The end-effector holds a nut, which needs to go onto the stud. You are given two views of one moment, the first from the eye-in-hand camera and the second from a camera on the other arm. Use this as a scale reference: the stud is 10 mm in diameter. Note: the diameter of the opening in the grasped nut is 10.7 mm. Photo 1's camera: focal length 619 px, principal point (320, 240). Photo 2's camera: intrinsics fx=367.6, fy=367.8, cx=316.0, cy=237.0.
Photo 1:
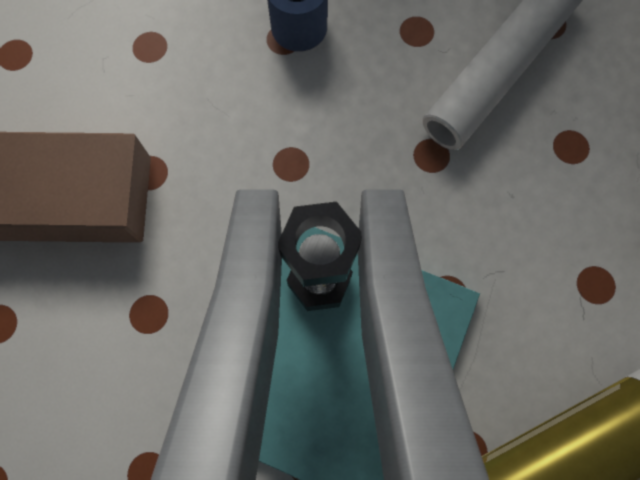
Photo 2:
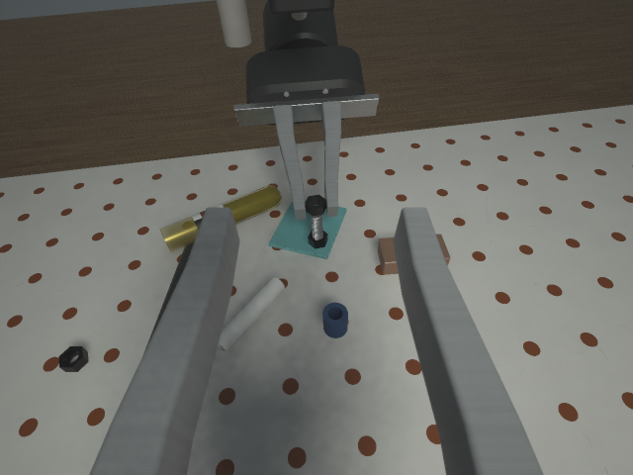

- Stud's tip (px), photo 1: (319, 253)
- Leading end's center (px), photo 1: (320, 249)
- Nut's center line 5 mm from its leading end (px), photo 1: (320, 243)
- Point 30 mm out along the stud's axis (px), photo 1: (319, 216)
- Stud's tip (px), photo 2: (316, 214)
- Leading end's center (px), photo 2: (315, 209)
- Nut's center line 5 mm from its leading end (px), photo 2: (315, 204)
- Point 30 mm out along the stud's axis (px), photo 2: (314, 187)
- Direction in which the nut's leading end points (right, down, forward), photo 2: [0.04, 0.68, 0.74]
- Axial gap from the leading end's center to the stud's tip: 5.8 mm
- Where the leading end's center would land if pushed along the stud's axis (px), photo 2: (316, 214)
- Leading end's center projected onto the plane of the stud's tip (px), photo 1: (320, 255)
